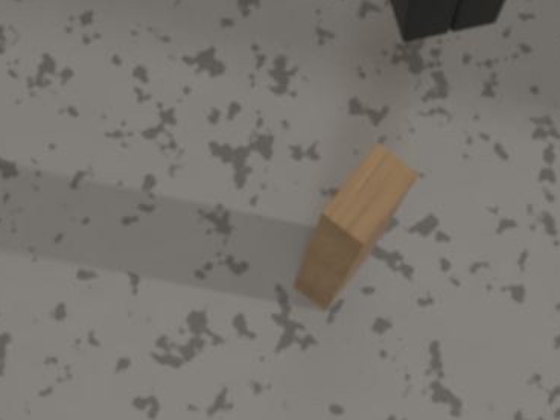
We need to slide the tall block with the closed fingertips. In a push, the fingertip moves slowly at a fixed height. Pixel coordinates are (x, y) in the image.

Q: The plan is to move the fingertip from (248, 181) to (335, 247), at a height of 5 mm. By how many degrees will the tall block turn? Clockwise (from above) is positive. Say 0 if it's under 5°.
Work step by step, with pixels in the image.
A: In the image, it goes mostly right.
The center of mass is at (348, 237). Projected to the push's height, it's at (332, 267).
The push's line passes above the center of mass.
Pushing right, above the center of mass, turns it clockwise.
Answer: 39
